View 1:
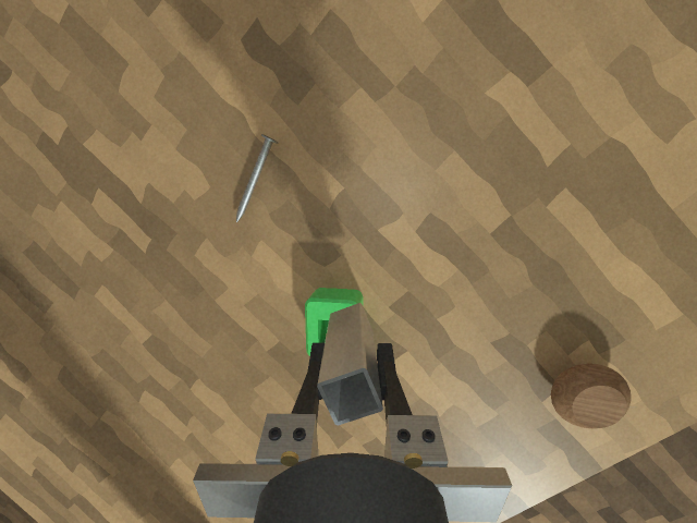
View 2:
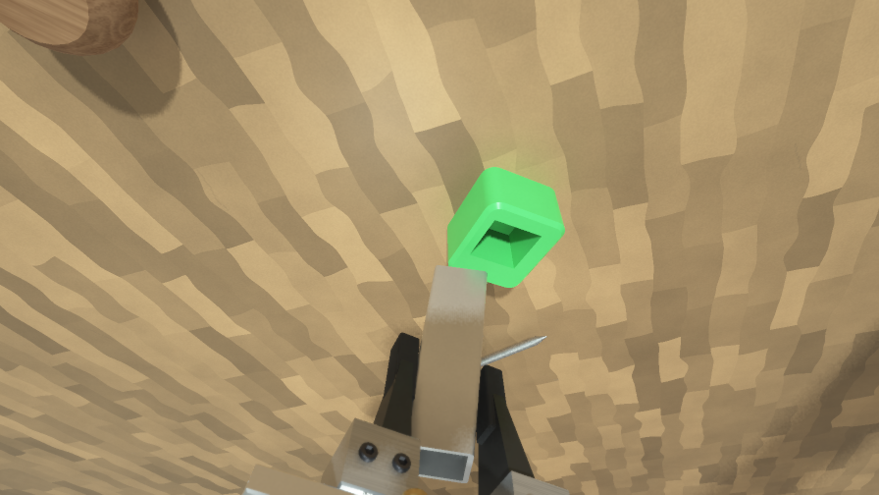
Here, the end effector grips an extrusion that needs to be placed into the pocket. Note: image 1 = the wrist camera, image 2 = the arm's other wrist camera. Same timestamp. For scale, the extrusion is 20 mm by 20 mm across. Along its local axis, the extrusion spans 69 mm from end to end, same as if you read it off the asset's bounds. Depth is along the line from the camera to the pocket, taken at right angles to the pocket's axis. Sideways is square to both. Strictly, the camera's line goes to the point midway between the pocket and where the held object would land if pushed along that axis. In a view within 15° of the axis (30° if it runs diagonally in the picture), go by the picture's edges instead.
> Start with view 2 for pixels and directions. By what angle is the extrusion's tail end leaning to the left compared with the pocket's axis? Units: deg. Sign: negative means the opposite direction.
7
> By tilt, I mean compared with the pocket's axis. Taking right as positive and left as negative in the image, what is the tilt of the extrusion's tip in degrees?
7°
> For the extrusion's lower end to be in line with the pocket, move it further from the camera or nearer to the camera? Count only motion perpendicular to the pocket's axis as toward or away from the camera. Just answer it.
nearer
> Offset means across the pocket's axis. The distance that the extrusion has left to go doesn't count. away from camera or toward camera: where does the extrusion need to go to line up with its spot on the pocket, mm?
toward camera, 6.4 mm
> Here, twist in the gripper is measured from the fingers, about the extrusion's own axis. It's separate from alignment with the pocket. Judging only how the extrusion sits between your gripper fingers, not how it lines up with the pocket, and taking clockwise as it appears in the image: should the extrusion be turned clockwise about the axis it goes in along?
Yes
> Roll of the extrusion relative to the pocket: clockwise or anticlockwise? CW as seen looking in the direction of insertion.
anticlockwise
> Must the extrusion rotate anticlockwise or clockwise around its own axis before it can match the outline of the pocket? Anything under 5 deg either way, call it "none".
clockwise
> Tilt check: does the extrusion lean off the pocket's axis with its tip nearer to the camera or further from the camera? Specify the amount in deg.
4 deg further
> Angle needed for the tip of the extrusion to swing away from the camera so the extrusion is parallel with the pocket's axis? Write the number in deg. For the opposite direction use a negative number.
-4
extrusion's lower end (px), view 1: [351, 323]
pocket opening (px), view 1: [334, 336]
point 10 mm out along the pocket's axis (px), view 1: [330, 343]
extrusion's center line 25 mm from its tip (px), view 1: [351, 343]
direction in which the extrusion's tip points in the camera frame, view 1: [0.02, -0.25, 0.97]
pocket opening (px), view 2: [504, 245]
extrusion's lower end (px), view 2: [459, 286]
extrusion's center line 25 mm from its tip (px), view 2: [452, 338]
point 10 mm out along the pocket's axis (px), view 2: [507, 264]
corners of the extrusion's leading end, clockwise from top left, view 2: [435, 264], [488, 271], [481, 306], [432, 299]
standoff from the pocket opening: 13.4 mm
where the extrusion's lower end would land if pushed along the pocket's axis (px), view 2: [458, 260]
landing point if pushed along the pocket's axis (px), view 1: [354, 314]
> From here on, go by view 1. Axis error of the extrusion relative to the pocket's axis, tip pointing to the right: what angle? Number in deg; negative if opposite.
-8
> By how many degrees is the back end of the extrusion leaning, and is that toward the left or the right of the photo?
8°, toward the right.
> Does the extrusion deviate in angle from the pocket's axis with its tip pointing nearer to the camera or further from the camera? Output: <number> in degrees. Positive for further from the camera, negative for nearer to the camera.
3
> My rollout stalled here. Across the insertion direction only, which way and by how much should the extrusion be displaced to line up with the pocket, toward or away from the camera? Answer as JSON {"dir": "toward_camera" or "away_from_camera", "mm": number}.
{"dir": "away_from_camera", "mm": 19.2}
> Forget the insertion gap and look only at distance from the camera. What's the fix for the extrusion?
Move it away from the camera.
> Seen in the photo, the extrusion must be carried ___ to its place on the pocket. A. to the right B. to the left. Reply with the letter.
B
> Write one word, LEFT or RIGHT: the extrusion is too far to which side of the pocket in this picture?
RIGHT
